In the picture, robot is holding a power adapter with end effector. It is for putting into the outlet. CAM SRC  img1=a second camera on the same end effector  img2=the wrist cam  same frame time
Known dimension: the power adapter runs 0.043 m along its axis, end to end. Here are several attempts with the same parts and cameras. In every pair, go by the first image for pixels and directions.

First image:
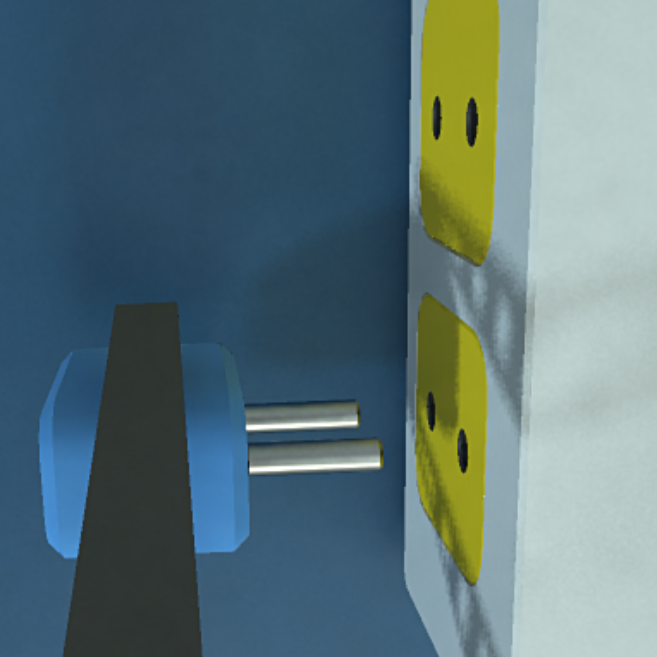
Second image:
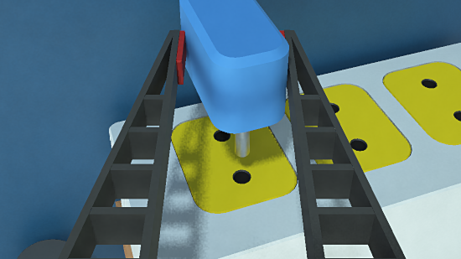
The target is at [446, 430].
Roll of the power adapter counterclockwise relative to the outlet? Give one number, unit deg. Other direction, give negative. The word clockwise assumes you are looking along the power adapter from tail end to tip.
0.0

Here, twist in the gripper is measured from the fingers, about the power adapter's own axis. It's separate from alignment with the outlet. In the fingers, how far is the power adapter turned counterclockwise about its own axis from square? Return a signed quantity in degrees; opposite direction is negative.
+19.5

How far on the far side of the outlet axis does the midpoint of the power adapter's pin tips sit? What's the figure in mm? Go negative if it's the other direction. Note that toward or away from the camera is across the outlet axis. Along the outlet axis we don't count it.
0.0
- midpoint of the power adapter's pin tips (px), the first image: [369, 433]

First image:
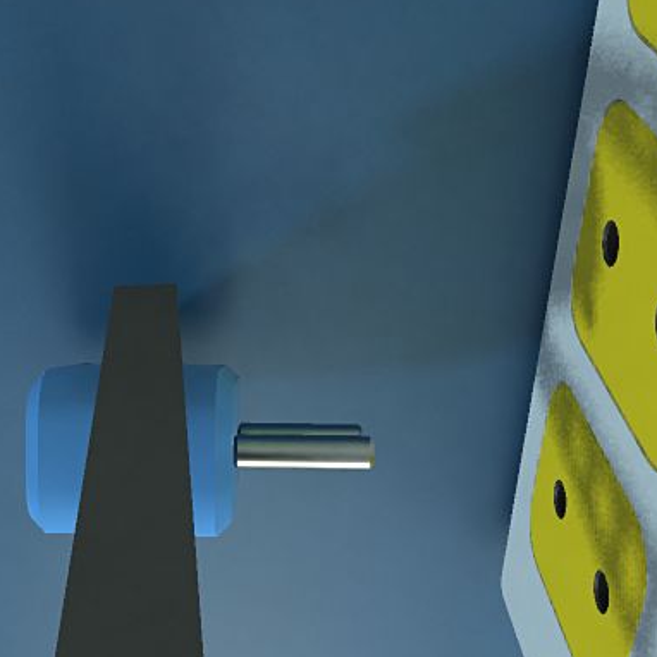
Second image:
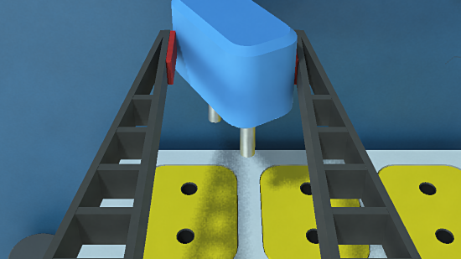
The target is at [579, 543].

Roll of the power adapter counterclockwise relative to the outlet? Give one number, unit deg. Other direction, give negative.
+31.3

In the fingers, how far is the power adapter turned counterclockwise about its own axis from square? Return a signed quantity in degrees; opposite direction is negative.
+31.3

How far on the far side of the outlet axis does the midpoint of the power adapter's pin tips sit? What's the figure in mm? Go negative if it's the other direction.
-5.1
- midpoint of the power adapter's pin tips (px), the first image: [366, 446]

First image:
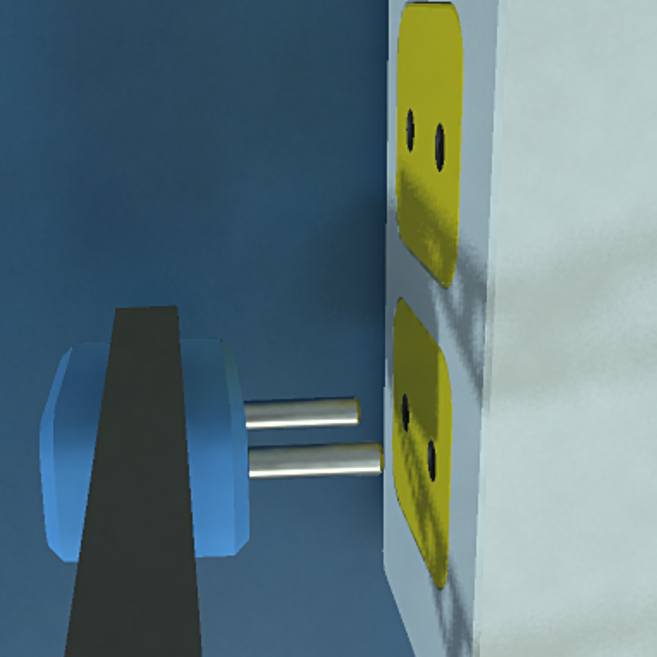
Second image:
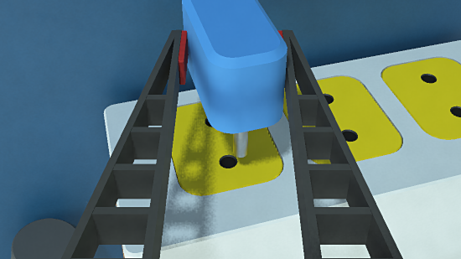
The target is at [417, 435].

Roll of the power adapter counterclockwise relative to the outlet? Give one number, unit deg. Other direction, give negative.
+1.0

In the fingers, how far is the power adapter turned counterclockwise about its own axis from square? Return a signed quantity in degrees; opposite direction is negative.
+16.6

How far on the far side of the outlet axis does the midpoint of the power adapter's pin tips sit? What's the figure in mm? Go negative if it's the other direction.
-5.2
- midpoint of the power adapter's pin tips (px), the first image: [369, 433]

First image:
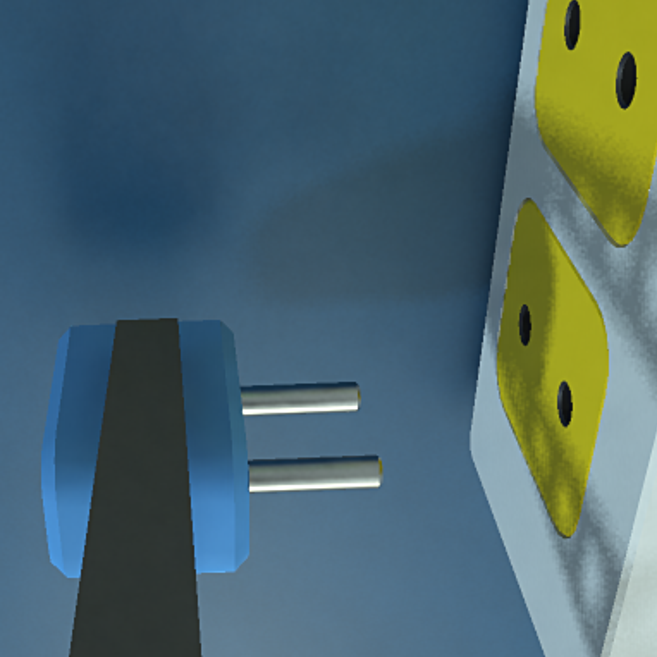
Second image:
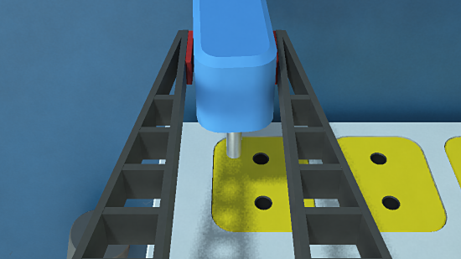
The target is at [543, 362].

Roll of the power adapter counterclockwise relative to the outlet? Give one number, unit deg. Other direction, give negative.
+3.8

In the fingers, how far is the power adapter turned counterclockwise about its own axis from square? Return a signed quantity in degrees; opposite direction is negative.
+3.8

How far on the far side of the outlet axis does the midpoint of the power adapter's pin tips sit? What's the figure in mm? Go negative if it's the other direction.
+5.6
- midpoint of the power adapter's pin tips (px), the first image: [369, 432]

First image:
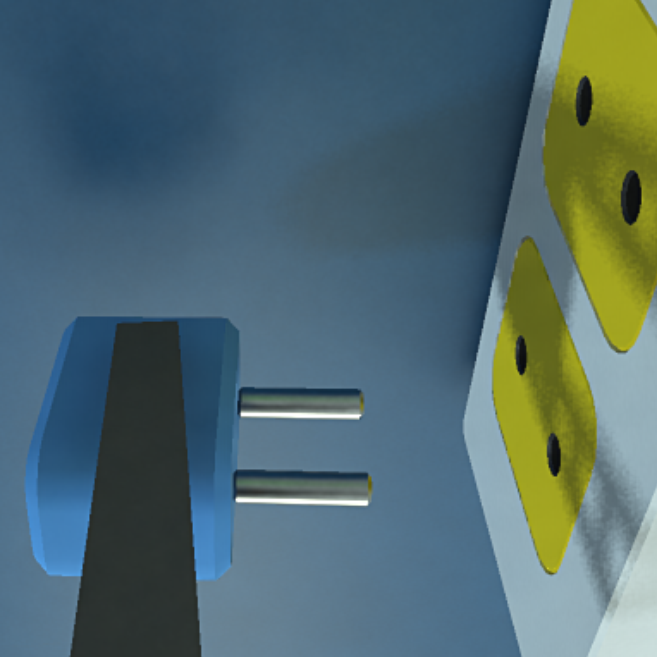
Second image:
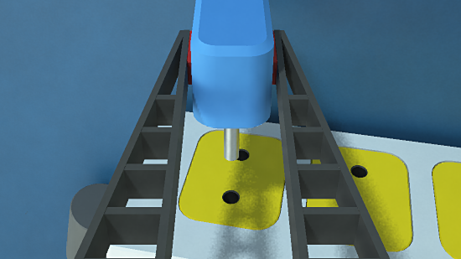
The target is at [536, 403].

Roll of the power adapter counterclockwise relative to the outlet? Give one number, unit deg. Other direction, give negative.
+10.9

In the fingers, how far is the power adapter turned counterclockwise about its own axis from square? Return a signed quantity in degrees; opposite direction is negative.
0.0

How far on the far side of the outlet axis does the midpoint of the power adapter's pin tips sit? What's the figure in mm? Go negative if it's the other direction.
-3.7
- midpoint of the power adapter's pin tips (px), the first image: [366, 445]
